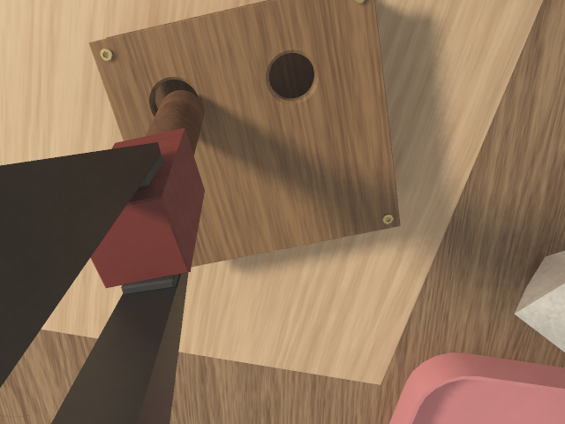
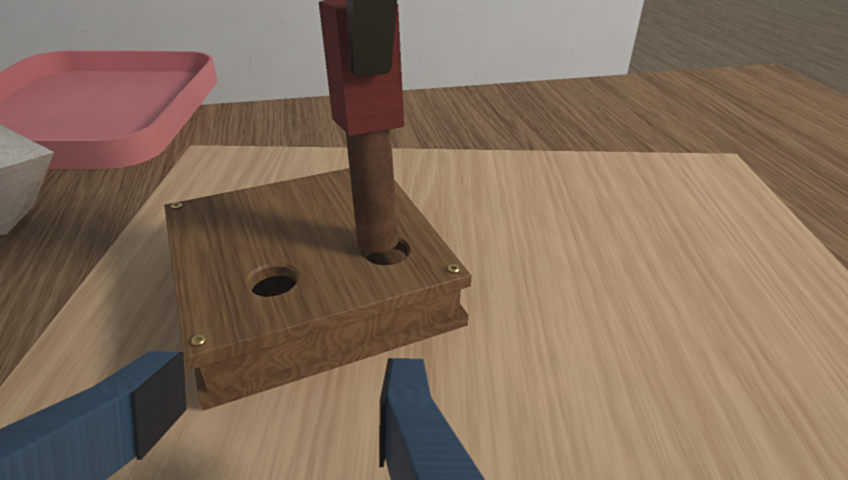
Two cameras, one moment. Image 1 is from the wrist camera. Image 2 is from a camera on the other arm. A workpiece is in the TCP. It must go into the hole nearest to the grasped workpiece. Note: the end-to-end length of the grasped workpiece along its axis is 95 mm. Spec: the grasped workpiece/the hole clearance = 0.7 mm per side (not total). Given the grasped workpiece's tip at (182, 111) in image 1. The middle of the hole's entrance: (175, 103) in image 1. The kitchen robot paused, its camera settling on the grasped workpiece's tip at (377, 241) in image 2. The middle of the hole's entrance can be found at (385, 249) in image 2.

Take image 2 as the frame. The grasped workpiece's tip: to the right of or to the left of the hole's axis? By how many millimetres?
left, 3 mm
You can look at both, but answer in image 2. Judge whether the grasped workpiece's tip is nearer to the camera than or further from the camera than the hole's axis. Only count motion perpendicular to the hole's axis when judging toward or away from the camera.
further
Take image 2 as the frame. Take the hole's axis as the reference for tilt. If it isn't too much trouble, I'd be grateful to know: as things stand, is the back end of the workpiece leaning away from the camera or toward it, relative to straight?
Away
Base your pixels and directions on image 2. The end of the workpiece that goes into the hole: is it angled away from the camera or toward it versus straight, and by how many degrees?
Toward the camera, 6°
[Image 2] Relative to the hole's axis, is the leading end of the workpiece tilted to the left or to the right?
right
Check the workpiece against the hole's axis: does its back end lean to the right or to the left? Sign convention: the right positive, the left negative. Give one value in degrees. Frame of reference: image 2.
-2
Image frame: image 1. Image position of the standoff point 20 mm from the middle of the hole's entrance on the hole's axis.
(166, 115)
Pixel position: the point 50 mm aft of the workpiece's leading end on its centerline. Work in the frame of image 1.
(162, 164)
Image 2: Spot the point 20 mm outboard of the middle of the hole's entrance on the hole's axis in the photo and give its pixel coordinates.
(384, 210)
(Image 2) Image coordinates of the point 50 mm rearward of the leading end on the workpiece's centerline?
(367, 128)
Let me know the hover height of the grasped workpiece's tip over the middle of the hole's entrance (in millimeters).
3 mm
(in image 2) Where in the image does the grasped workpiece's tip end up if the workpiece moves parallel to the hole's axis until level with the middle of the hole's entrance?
(377, 247)
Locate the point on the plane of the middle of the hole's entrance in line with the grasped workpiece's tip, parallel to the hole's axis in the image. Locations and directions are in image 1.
(183, 109)
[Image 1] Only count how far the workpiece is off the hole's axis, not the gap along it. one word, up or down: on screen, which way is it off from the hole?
down
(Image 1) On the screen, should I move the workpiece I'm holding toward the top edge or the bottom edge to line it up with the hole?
top
